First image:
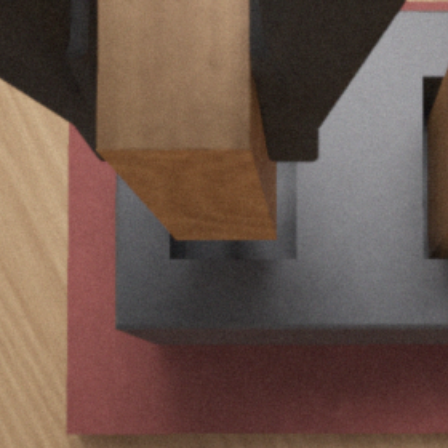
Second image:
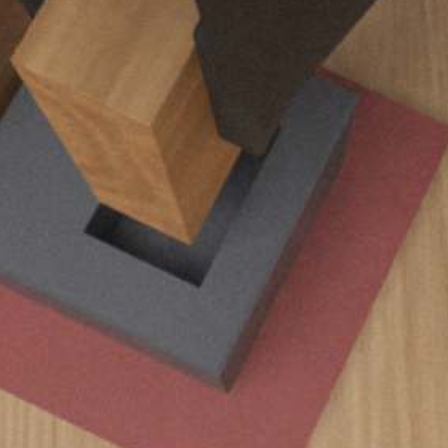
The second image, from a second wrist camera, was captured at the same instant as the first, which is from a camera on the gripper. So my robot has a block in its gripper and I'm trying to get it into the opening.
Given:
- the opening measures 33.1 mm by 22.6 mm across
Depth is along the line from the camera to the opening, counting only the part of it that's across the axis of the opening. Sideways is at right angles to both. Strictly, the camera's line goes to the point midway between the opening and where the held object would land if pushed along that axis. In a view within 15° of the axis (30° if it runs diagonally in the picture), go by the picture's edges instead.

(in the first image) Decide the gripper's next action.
It's lined up and straight, so push it straight in.
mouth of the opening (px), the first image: [233, 166]
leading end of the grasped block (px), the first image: [226, 158]
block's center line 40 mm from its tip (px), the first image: [184, 52]
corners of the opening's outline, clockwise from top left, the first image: [170, 74], [296, 75], [296, 259], [169, 259]
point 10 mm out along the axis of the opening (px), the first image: [226, 148]
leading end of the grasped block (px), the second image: [183, 152]
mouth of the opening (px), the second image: [184, 178]
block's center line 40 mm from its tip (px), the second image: [148, 21]
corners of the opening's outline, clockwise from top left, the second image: [170, 73], [282, 126], [199, 288], [82, 232]
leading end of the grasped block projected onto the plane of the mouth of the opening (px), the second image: [188, 172]
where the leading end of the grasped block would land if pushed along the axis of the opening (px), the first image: [232, 174]

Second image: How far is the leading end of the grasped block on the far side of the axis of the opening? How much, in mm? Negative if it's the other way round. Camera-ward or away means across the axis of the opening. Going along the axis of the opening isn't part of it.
0.9
